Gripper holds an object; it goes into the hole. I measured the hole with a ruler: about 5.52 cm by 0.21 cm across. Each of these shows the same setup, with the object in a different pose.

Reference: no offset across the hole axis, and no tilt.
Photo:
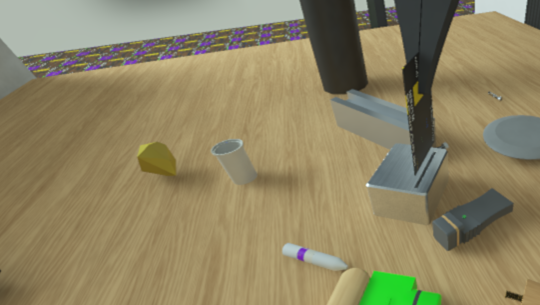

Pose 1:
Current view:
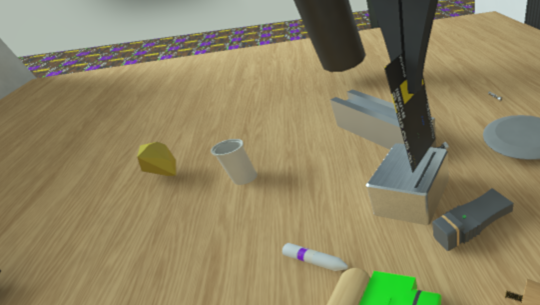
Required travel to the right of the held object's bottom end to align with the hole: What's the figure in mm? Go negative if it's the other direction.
0.3
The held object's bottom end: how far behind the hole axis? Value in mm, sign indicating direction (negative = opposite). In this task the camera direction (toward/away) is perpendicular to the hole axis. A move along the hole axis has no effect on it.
5.4
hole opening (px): (426, 168)
